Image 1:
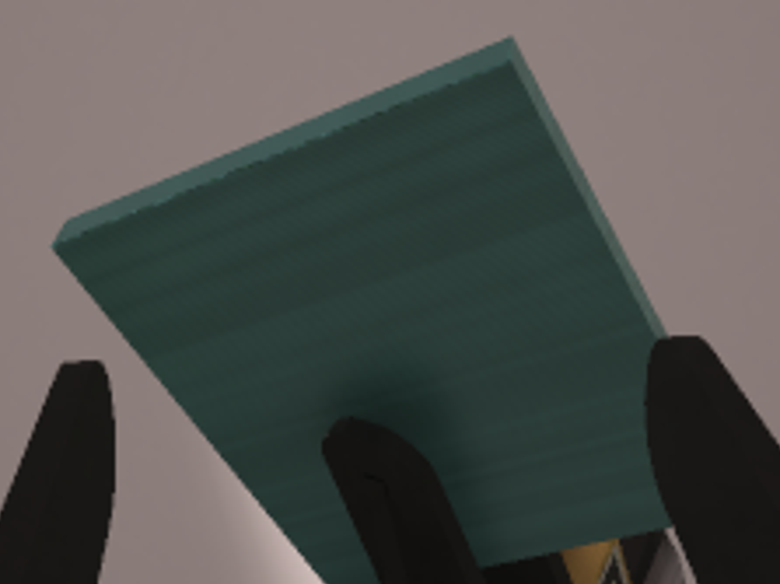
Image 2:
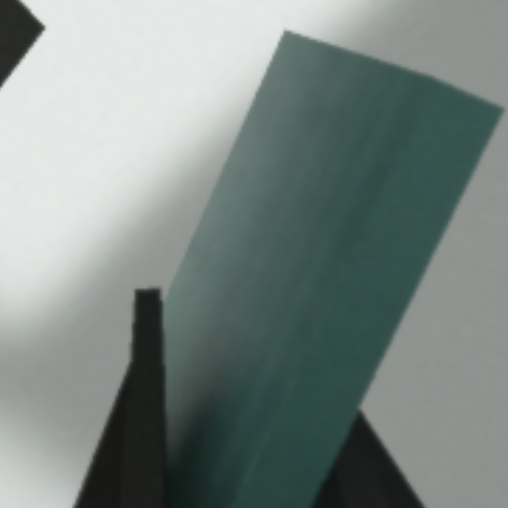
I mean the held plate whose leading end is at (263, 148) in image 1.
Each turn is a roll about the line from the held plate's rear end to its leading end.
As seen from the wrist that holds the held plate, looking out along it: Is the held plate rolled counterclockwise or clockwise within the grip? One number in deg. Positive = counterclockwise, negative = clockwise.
-25

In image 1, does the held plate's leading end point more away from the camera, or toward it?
toward

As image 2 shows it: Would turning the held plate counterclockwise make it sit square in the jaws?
yes
